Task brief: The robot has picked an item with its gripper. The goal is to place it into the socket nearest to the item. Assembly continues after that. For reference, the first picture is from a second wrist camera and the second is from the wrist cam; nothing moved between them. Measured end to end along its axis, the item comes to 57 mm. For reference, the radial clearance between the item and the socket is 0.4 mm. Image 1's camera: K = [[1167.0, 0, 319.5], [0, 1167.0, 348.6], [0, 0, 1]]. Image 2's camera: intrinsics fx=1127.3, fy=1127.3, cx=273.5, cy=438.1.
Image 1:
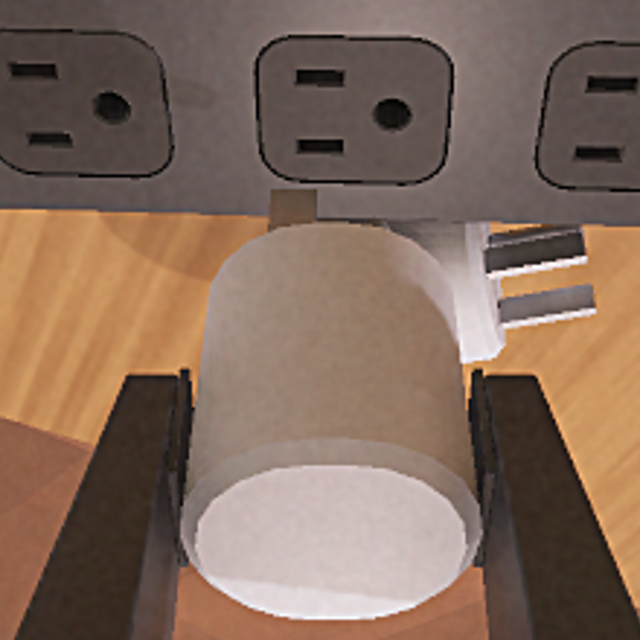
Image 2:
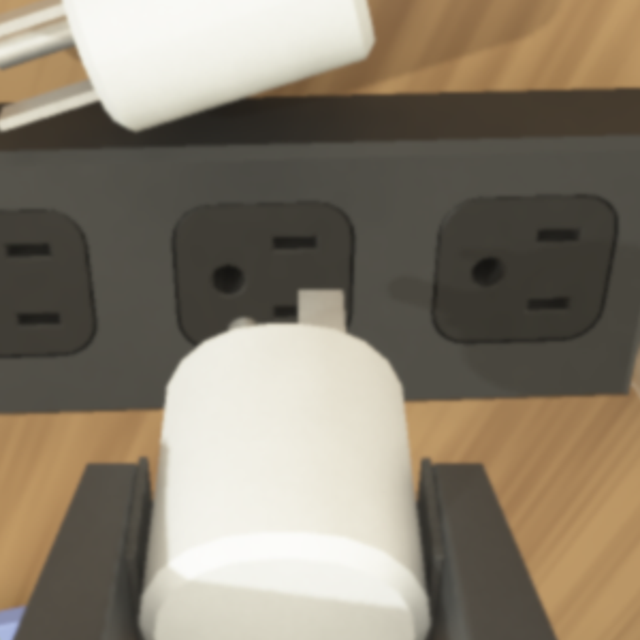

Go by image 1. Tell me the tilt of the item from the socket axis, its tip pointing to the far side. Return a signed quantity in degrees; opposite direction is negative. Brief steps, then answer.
If it were straight, the item would be seen about 42° from end-on
It's seen about 36° from end-on
Its rear end leans 42 - 36 = 6° to the near side, so its tip points to the far side
Final answer: 6

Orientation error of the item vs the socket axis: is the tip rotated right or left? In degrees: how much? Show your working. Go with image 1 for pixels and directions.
Tip at [331, 229]
50 mm back along its center line: [330, 498]
If it were straight, that would be at [308, 525]
The difference has a component of 20.2 px right
At about 9.0 px/mm, that's 20.2 / 9.0 = 2.2 mm
Its rear end leans asin(2.2 / 50) = 3° that way, so its tip points left
Final answer: 3 deg left

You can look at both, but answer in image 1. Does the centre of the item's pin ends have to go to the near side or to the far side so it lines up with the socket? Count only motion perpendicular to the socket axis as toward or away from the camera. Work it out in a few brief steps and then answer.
Image 1: tip at [331, 229], socket at [353, 114]
Image 2: tip at [284, 329], socket at [264, 279]
Let g be the gap along the axis, d the offset away from image 1's camera, and s the offset to the right in image 1
s ≈ -2.1 mm
In image 1 it looks 16.1 mm out along the axis: 0.59 g + 0.81 d + 0.01 s = 16.1
In image 2 it looks 7.4 mm out along the axis: 0.47 g - 0.88 d - 0.09 s = 7.4
Solving: g = 22.3 mm, d = 3.7 mm
Final answer: Near side

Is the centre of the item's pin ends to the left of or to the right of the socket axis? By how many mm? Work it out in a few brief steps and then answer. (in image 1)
Tip at [331, 229], socket at [353, 114]
Gap along the axis ≈ 22.2 mm
Pushed straight in, it lands at [338, 133]
Its miss has a component of 13.7 px left
Scale that way ≈ 6.53 px/mm
Offset = 13.7 / 6.53 = 2.1 mm
Final answer: 2.1 mm left
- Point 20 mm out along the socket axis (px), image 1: [347, 199]
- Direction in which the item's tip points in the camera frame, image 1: [0.01, -0.67, 0.75]
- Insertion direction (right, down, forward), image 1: [0.06, -0.74, 0.68]
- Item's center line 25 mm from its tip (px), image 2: [284, 443]
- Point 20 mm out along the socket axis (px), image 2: [268, 343]
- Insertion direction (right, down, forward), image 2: [-0.04, -0.59, 0.81]
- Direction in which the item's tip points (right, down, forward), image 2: [0.01, -0.67, 0.75]
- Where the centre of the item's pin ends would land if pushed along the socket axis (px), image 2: [277, 259]

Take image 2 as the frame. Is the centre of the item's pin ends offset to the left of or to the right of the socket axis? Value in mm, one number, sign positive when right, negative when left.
2.5

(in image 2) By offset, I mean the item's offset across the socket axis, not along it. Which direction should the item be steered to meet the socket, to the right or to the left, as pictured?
It should be steered to the left.
